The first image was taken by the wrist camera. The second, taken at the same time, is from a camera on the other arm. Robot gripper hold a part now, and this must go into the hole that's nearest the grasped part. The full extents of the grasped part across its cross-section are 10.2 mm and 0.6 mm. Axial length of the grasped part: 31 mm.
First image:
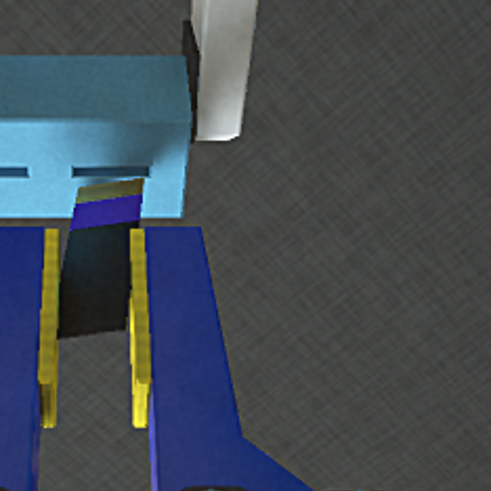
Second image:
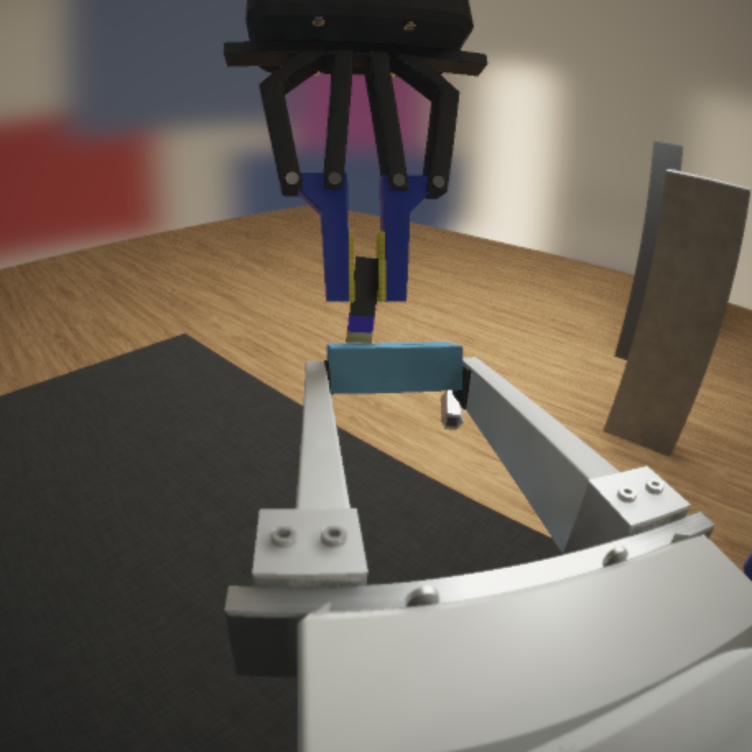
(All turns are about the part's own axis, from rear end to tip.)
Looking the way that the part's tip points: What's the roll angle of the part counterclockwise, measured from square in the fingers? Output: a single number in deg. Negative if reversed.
15.5
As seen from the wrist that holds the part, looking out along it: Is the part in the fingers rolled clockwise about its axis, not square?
no
